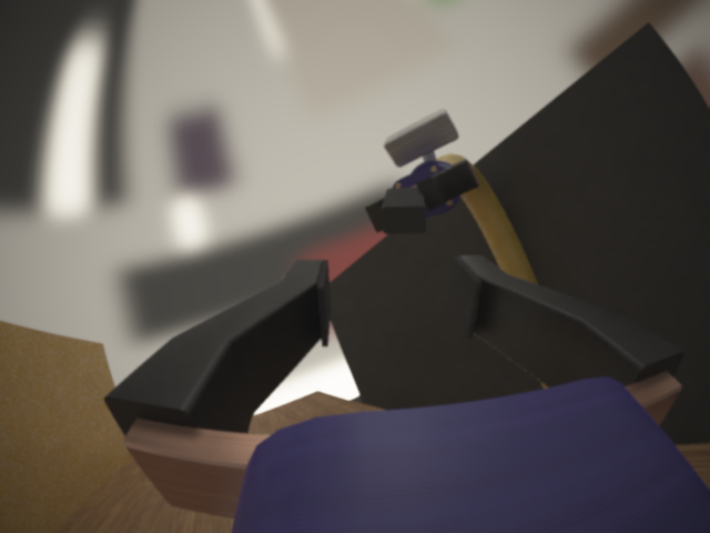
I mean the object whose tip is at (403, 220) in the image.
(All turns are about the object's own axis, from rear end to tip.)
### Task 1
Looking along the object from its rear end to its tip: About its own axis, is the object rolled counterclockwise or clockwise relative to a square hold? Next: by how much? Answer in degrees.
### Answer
counterclockwise, 25°
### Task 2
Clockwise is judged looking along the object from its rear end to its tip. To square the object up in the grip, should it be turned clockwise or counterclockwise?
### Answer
clockwise
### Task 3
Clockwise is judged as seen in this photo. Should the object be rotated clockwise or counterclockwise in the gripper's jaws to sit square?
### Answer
counterclockwise
